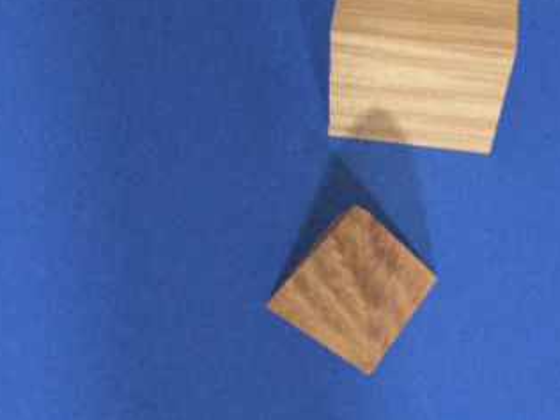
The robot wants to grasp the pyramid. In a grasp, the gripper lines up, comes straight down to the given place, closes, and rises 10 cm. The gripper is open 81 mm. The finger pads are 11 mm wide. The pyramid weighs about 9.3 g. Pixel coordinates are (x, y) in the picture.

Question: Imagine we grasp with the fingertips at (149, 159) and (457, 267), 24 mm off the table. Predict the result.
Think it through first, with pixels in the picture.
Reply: Way in: clear.
The fingers overlap it by 16 mm from their tips.
Width at the pads: 14 mm
Once gripped, the pads press on it about 20° from head-on.
Weight: about 9.3 g
Center of mass: (353, 272), 4 mm horizontally from the middle of where it's gripped
The pads can hold that.
Answer: It's held firmly, and lifts cleanly.
